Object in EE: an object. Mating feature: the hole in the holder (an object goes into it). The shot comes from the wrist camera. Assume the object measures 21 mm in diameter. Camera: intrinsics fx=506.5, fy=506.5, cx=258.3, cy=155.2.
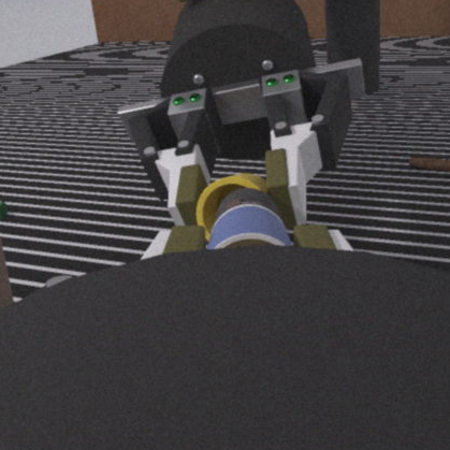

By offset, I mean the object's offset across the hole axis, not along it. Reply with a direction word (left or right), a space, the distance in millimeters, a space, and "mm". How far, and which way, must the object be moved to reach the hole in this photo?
left 7 mm
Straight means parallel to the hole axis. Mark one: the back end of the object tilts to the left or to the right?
right
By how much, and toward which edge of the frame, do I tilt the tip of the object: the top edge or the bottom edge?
3° toward the bottom edge
